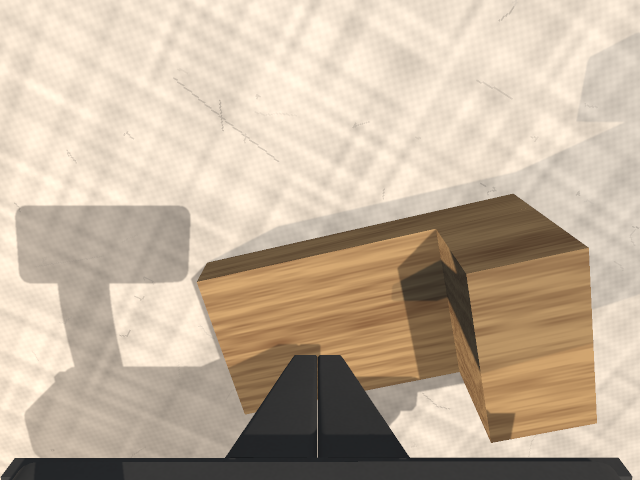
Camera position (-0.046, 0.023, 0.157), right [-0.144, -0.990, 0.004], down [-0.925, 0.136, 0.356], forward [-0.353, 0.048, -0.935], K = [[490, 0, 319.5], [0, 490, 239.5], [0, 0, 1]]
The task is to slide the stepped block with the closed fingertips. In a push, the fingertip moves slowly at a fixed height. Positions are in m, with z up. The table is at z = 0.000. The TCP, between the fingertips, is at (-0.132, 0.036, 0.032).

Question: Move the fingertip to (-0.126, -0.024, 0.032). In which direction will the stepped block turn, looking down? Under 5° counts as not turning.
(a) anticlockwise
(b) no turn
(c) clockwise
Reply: b

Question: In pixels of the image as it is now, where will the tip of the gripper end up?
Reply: (518, 316)

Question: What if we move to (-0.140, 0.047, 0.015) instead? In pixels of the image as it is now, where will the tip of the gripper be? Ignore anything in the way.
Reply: (288, 354)
